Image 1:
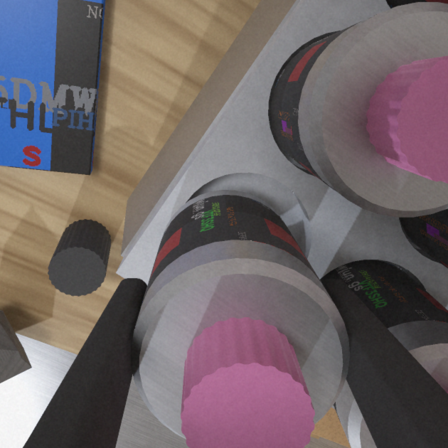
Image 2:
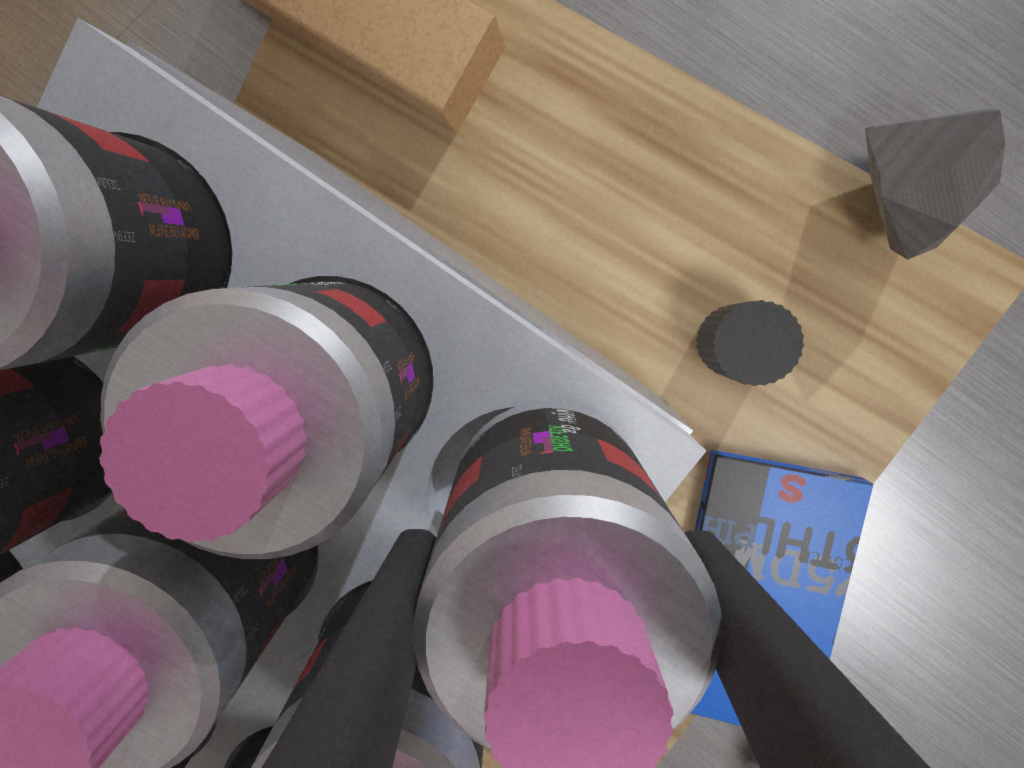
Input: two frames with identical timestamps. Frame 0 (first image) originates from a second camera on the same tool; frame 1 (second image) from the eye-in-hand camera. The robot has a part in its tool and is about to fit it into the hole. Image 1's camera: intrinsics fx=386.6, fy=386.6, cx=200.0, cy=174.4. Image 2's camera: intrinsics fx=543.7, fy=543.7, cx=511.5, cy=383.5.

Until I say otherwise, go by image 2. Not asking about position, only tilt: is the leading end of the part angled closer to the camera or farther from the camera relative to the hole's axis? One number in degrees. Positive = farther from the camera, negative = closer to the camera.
0

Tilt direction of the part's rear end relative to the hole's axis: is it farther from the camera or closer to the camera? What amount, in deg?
0°

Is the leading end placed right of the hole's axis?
Yes

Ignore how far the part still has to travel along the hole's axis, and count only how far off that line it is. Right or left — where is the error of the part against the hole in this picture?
Right

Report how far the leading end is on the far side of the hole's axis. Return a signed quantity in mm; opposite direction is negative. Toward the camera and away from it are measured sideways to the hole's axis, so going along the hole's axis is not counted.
-3

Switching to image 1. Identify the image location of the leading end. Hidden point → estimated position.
(225, 250)

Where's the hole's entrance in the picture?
(242, 239)

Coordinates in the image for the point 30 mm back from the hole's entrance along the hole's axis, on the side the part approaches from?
(254, 284)

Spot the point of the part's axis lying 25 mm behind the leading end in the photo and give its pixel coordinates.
(230, 289)

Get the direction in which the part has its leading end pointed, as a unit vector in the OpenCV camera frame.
[0.01, -0.21, 0.98]

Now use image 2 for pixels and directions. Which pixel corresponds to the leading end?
(547, 487)

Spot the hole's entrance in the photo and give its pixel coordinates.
(522, 498)

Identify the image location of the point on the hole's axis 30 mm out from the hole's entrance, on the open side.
(523, 568)

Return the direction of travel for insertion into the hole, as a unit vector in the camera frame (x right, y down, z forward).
[0.01, -0.21, 0.98]

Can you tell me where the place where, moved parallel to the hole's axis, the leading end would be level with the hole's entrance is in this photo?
(546, 485)

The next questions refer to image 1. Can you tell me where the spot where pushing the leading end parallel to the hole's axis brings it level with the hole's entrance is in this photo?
(225, 249)

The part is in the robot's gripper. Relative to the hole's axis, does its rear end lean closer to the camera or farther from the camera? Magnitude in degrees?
0°

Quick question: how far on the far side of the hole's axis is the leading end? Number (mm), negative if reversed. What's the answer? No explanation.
2

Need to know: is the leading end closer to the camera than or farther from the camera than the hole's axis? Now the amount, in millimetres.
2 mm farther
